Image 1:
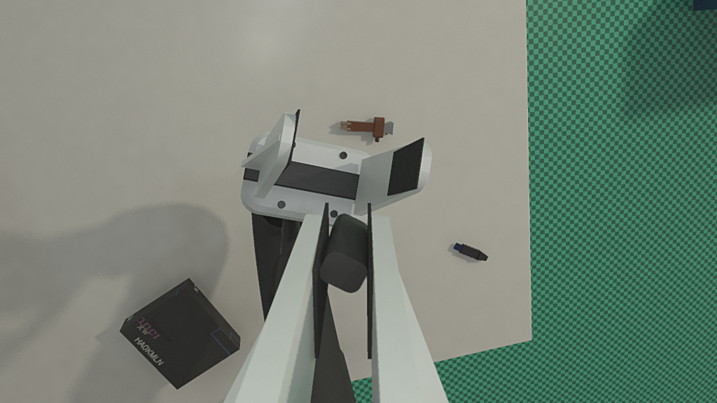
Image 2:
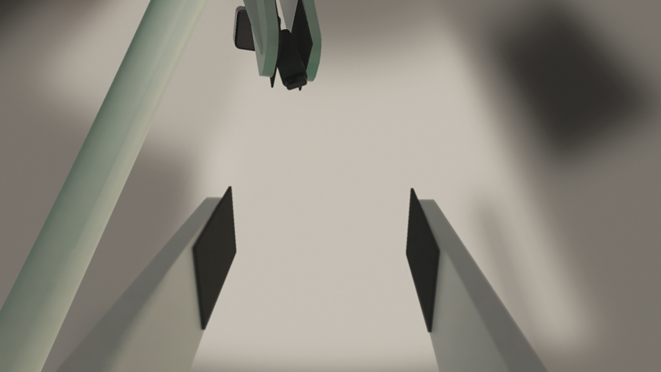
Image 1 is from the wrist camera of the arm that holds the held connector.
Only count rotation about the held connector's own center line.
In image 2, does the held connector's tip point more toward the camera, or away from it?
toward
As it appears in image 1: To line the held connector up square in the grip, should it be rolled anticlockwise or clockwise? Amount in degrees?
26.2° anticlockwise
